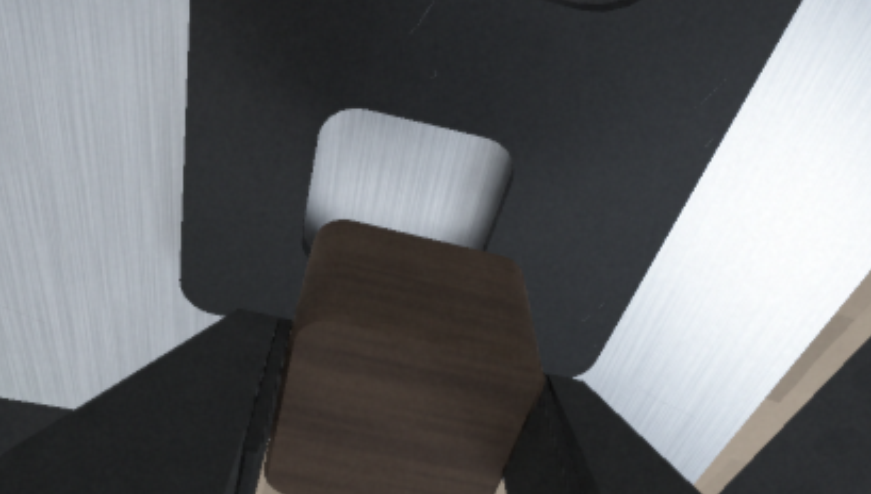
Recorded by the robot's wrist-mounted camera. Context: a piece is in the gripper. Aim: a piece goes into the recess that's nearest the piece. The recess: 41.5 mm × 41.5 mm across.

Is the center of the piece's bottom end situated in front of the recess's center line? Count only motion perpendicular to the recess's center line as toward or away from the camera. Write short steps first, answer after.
Leading end at (402, 323), recess at (403, 209)
Gap along the axis ≈ 43.9 mm
Pushed straight in, it lands at (408, 187)
Its miss has a component of 22.4 px toward the viewer
Scale that way ≈ 4.0 px/mm
Offset = 22.4 / 4.0 = 5.6 mm
Answer: yes
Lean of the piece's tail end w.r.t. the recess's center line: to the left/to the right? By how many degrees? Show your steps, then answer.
Leading end at (402, 323)
20 mm back along its center line: (398, 398)
If it were straight, that would be at (398, 411)
The difference has a component of 0.0 px to the left
At about 6.66 px/mm, that's 0.0 / 6.66 = 0.0 mm
Its tail end leans asin(0.0 / 20) = 0° that way
Answer: 0 degrees
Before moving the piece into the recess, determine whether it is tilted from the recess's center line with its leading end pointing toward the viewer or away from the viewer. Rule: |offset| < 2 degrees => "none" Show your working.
Leading end at (402, 323)
20 mm back along its center line: (398, 398)
If it were straight, that would be at (398, 411)
The difference has a component of 11.7 px toward the viewer
At about 4.5 px/mm, that's 11.7 / 4.5 = 2.6 mm
Its tail end leans asin(2.6 / 20) = 7° that way, so its leading end points away from the viewer
Answer: away
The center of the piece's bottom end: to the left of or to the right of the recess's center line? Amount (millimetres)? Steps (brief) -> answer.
Leading end at (402, 323), recess at (403, 209)
Gap along the axis ≈ 43.9 mm
Pushed straight in, it lands at (408, 187)
Its miss has a component of 3.9 px to the right
Scale that way ≈ 4.64 px/mm
Offset = 3.9 / 4.64 = 0.8 mm
Answer: 0.8 mm right
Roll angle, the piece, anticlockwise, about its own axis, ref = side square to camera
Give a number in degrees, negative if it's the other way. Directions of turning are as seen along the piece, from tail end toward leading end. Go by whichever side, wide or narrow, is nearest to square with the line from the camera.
-12
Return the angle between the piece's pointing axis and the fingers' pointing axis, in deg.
5
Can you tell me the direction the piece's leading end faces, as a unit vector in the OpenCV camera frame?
[0.01, -0.58, 0.81]
